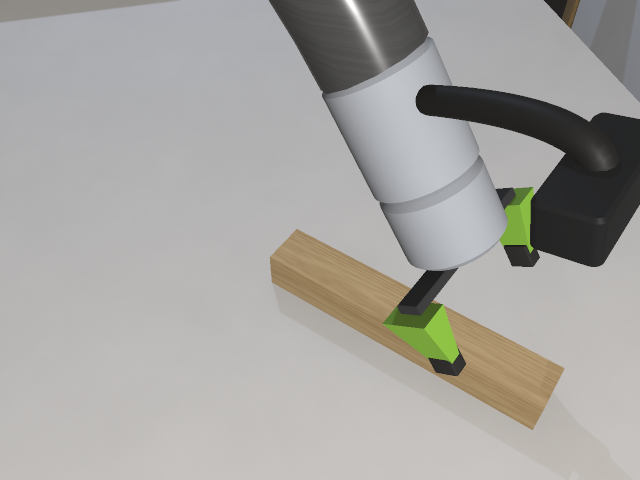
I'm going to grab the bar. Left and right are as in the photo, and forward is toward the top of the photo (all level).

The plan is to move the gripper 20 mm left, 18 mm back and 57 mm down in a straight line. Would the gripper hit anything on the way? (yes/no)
yes
